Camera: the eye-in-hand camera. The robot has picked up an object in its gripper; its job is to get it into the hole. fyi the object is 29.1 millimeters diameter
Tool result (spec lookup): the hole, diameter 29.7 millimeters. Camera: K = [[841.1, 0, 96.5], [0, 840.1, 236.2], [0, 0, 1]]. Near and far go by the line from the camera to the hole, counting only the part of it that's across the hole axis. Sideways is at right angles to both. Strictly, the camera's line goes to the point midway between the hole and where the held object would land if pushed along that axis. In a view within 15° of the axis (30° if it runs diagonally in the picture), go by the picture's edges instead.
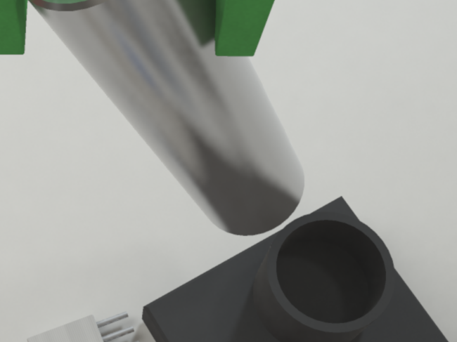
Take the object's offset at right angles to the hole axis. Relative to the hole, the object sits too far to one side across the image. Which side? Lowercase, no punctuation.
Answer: left
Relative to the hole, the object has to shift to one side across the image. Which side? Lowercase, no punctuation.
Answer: right
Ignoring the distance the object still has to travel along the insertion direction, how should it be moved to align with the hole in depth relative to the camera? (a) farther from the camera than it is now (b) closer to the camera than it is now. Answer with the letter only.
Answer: b
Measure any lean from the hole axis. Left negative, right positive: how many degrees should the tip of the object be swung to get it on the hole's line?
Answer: -20.3°
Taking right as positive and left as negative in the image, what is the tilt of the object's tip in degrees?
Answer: 20.3°
